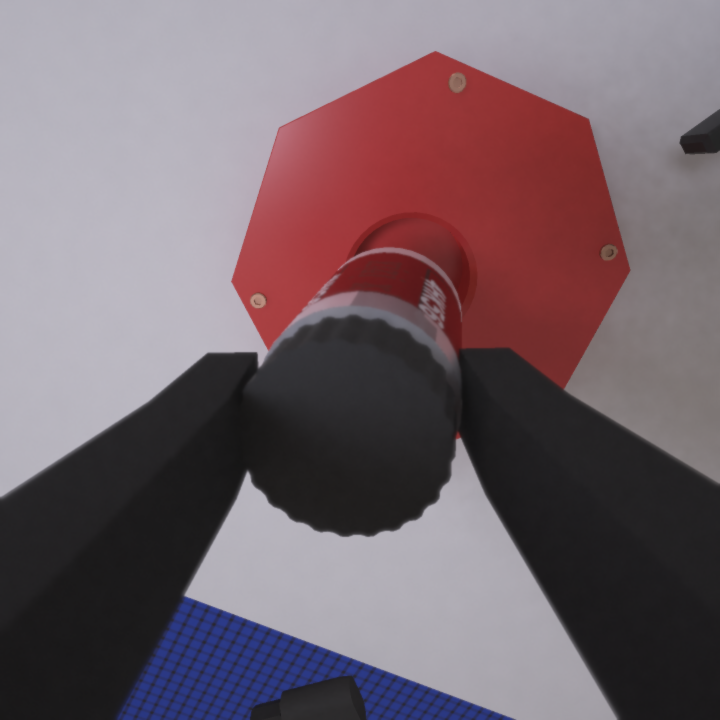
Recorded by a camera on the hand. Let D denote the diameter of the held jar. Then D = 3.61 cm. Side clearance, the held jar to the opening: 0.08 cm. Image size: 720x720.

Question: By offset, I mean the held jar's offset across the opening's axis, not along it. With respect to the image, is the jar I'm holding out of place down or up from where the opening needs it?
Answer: down

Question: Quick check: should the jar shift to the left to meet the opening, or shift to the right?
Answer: It should shift to the right.

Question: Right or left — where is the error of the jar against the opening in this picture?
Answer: Left

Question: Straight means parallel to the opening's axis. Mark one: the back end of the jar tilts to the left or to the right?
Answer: left

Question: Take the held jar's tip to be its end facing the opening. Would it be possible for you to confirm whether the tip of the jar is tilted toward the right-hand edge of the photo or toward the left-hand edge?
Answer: It is tilted toward the right-hand edge.

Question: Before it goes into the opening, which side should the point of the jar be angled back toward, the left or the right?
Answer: It should be angled back toward the left.
